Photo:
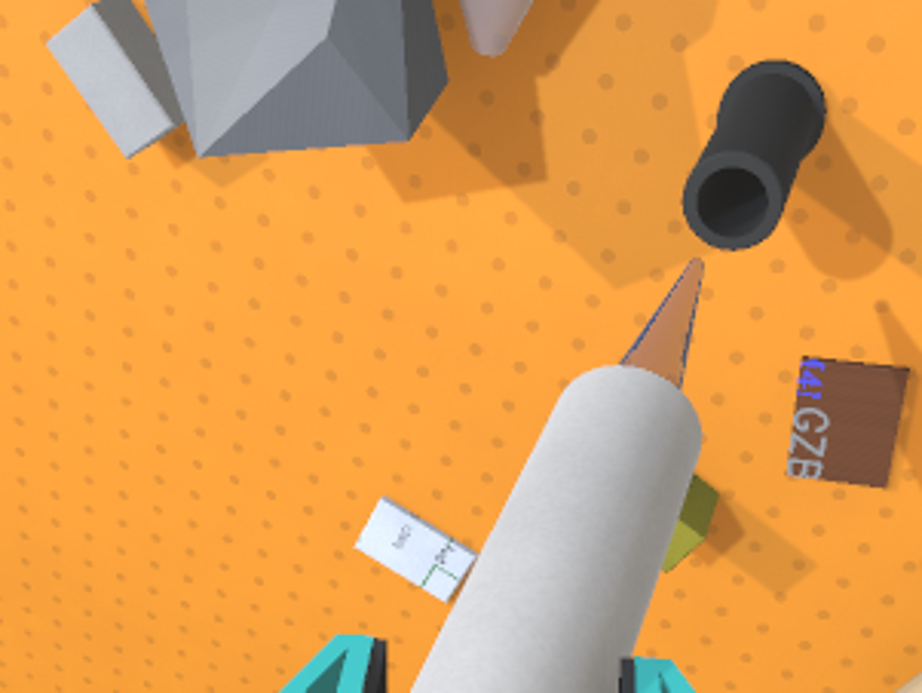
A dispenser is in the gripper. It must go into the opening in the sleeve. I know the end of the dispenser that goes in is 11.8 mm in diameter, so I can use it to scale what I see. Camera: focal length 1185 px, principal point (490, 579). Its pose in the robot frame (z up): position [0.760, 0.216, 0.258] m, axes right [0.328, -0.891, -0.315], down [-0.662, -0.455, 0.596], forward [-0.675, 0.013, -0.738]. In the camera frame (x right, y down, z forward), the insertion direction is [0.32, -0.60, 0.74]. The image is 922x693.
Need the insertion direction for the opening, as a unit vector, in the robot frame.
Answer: [0.00, 0.00, -1.00]
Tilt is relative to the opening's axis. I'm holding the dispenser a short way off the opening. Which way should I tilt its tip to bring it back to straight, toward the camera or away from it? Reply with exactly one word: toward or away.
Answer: away
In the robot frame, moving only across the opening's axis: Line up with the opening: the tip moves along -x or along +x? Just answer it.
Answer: +x
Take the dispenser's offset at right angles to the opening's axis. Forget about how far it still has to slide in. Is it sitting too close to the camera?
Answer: No
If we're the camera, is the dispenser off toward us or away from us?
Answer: away from us
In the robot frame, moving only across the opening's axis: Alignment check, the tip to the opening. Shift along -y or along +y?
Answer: -y
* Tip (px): (697, 264)
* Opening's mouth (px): (732, 203)
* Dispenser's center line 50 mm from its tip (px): (623, 440)
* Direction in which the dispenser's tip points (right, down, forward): [0.32, -0.65, 0.69]
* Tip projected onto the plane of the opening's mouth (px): (724, 205)
